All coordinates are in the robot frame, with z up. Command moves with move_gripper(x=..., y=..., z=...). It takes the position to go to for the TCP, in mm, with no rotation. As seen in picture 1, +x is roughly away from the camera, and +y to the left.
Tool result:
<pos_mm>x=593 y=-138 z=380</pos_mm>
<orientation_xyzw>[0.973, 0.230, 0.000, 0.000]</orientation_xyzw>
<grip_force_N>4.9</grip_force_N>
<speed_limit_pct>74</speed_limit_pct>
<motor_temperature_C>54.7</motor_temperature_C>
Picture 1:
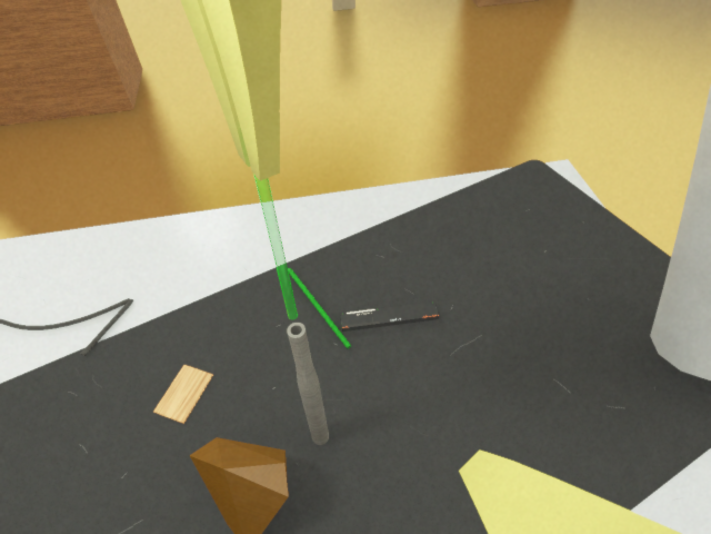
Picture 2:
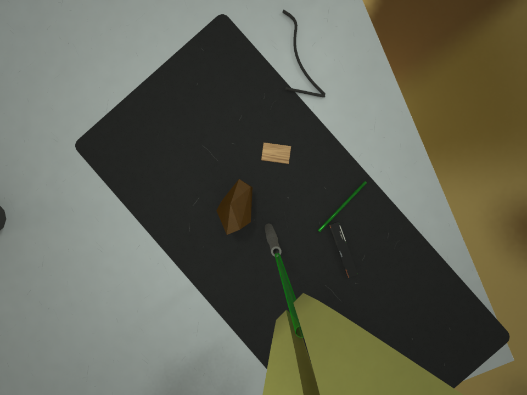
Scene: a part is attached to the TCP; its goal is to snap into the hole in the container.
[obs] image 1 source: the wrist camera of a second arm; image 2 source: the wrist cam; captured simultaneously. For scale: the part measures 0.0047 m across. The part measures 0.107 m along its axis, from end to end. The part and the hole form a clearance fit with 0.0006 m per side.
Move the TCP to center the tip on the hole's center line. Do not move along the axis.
move_gripper(x=593, y=-138, z=380)
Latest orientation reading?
[0.973, 0.230, 0.000, 0.000]
